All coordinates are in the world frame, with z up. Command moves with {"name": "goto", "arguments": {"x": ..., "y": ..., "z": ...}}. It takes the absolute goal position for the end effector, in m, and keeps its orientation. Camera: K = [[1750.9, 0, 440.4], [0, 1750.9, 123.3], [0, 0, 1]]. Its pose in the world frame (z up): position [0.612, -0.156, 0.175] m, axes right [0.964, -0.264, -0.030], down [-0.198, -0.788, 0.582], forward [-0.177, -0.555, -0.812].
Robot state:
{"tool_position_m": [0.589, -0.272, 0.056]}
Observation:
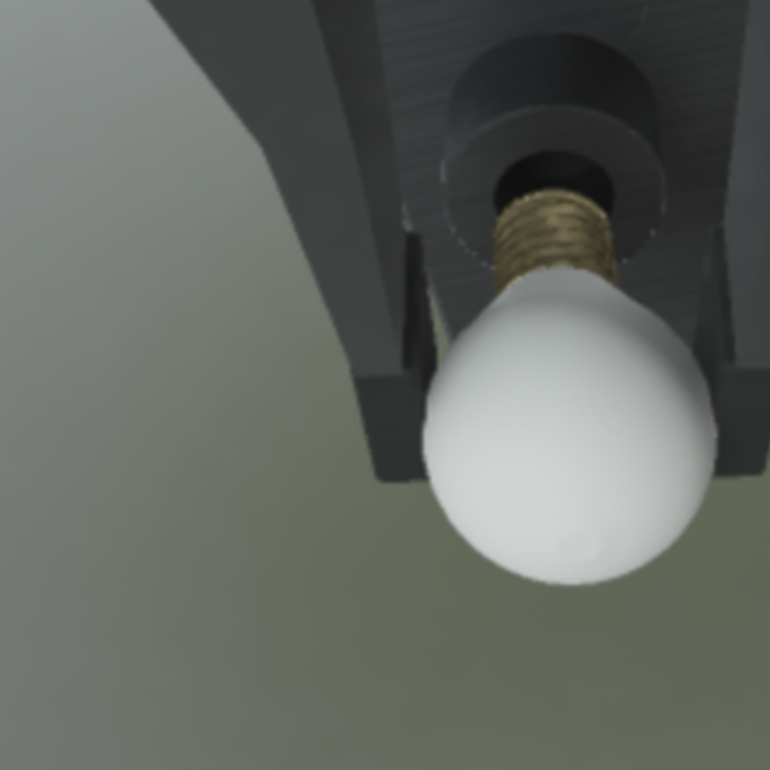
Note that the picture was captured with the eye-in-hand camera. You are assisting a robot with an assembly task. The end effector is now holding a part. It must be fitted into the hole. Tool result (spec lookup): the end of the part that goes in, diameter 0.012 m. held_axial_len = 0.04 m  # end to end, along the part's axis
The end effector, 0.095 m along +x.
{"name": "goto", "arguments": {"x": 0.684, "y": -0.272, "z": 0.056}}
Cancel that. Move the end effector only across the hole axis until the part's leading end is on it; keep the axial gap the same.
{"name": "goto", "arguments": {"x": 0.588, "y": -0.277, "z": 0.056}}
